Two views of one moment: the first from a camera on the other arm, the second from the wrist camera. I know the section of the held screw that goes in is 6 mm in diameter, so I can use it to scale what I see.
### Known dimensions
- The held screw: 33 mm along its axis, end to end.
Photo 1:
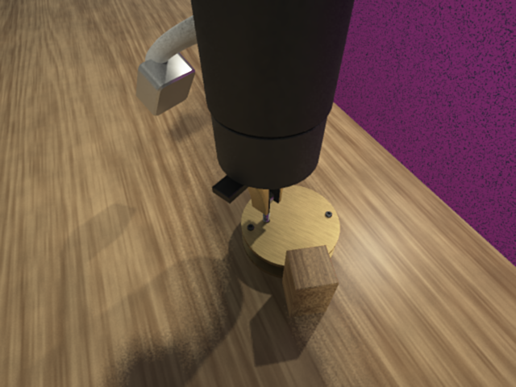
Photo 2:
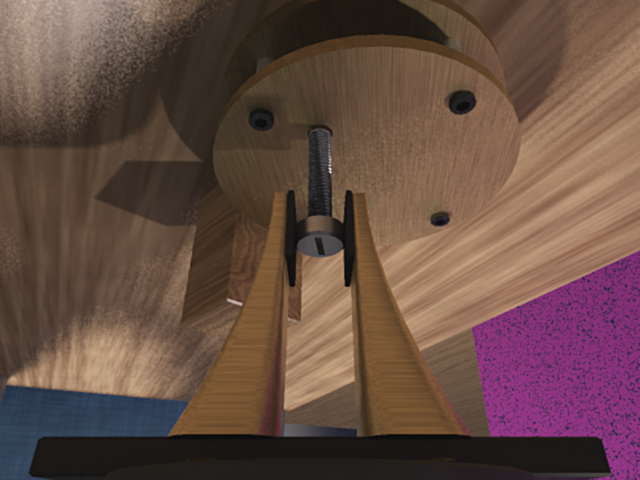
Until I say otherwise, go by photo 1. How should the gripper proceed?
It's lined up and straight, so slide it straight in.
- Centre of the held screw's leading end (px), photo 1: (266, 219)
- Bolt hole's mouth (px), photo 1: (266, 220)
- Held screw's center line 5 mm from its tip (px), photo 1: (266, 216)
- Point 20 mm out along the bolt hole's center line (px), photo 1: (266, 206)
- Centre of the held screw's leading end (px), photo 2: (319, 136)
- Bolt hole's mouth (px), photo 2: (319, 133)
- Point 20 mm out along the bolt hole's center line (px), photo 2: (319, 195)
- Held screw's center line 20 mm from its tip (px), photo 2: (319, 199)
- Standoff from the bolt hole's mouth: 1.1 mm
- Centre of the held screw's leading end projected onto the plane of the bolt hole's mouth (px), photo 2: (319, 133)
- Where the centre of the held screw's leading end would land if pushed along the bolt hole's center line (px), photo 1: (265, 220)
